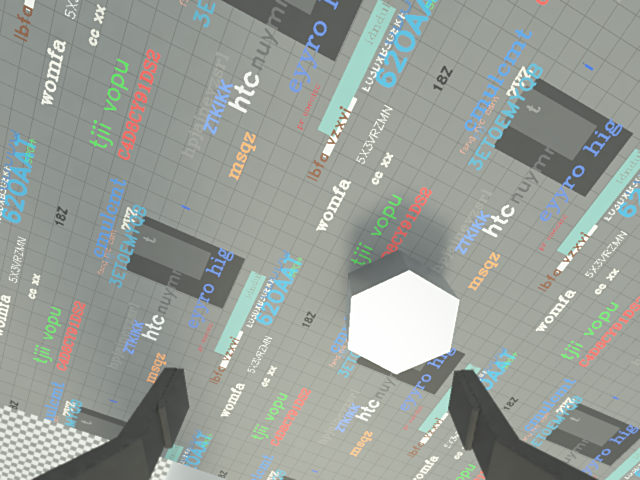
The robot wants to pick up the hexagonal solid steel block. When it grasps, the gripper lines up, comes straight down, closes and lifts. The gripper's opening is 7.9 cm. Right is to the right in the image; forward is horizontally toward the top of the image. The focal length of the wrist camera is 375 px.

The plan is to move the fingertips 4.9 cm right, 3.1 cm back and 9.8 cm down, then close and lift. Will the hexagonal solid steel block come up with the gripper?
Yes.
